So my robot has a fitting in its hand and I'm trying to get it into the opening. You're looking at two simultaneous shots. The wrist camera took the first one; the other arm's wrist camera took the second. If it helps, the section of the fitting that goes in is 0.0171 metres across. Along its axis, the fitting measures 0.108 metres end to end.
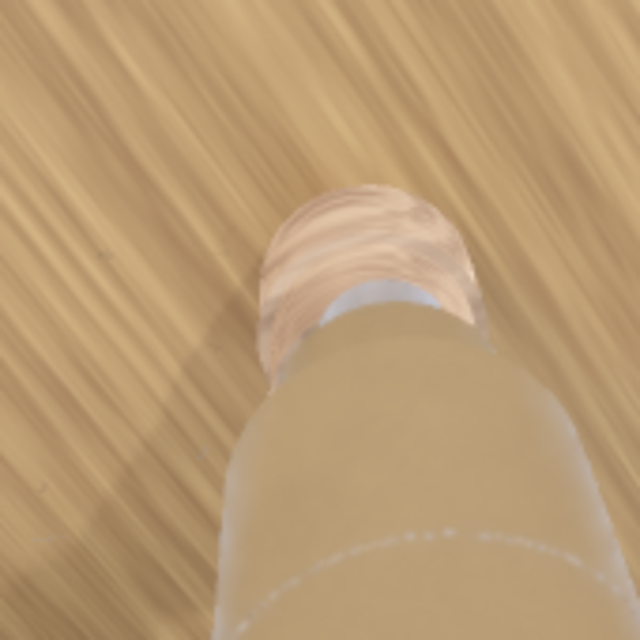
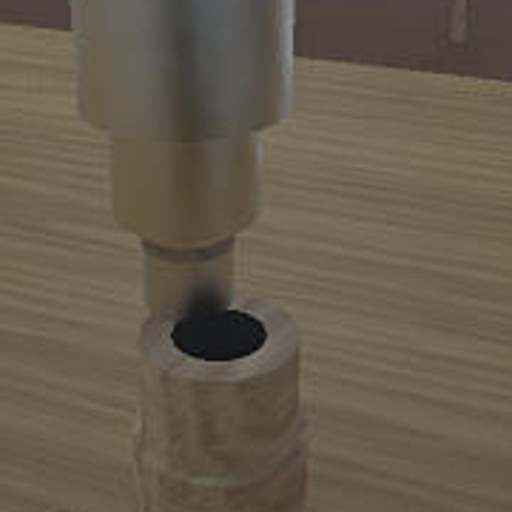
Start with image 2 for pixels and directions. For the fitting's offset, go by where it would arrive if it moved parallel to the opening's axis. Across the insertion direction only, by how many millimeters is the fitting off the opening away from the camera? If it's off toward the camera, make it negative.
+9 mm
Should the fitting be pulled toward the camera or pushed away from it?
pulled
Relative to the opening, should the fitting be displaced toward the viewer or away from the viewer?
Toward the viewer
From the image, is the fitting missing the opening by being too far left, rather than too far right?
Yes
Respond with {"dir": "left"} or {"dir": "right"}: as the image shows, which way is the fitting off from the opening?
{"dir": "left"}
